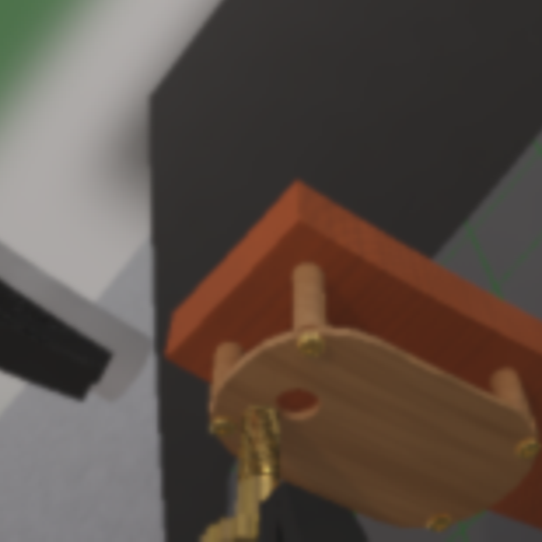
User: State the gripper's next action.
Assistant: Move the held workpiece 5.5 mm right and 1.5 mm towards the camera. Then slide it straight in.

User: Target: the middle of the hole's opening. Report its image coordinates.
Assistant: [297, 404]

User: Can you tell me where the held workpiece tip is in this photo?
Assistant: [261, 417]

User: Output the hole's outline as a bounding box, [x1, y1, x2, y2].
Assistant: [274, 388, 319, 419]

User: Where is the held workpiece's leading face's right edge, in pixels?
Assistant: [280, 417]

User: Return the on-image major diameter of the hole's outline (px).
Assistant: 45 px

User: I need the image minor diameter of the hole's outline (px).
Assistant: 31 px

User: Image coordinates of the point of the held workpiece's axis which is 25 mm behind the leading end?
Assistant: [257, 529]

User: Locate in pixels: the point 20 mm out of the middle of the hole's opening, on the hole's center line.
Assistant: [299, 491]

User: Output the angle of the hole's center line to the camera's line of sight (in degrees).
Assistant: 41 degrees

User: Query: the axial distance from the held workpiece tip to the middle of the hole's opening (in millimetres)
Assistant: 1.5 mm

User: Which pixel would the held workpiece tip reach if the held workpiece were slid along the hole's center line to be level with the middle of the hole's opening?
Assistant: [261, 410]

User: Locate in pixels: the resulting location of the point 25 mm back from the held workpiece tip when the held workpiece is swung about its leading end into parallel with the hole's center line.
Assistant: [257, 529]
